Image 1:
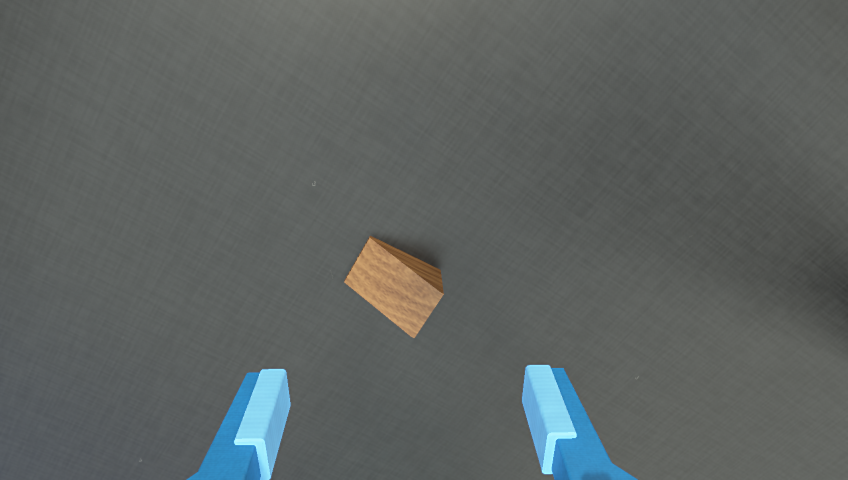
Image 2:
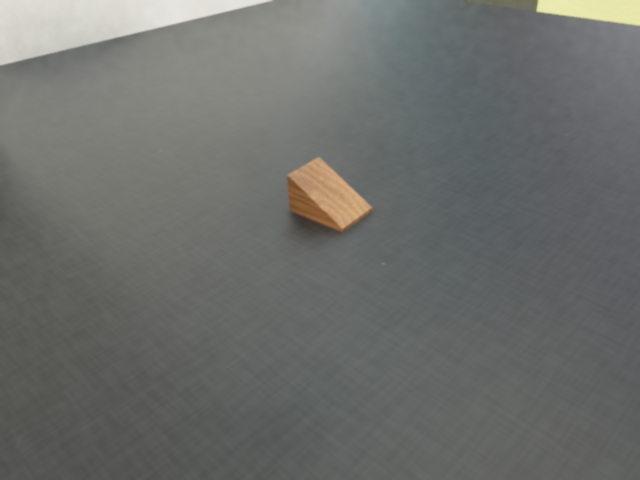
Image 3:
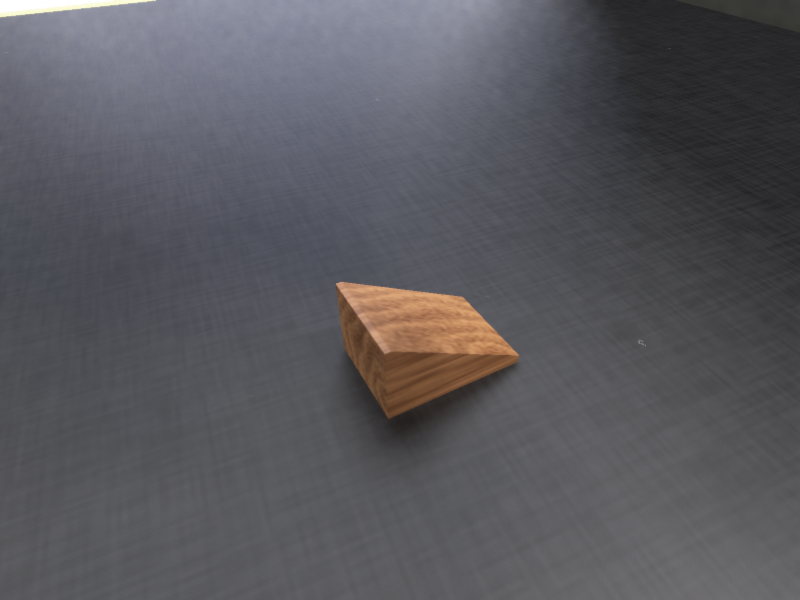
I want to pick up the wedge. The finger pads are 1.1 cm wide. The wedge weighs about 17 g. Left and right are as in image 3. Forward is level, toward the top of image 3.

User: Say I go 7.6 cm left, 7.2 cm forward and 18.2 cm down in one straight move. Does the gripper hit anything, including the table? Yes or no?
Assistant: Yes
